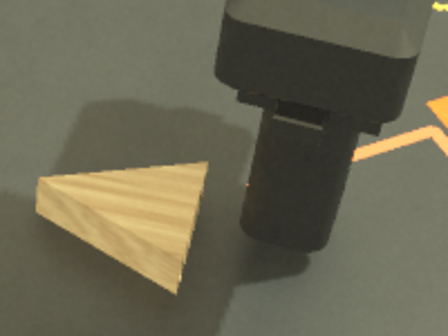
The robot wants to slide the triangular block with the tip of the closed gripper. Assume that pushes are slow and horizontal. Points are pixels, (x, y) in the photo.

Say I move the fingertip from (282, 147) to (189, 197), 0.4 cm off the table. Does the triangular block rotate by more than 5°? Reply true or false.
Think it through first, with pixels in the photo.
In the photo, it goes mostly left.
The center of mass is at (140, 216). Projected to the push's height, it's at (139, 222).
The push's line passes through the center of mass.
Pushing left, through the center of mass, slides it with almost no turn.
Answer: false
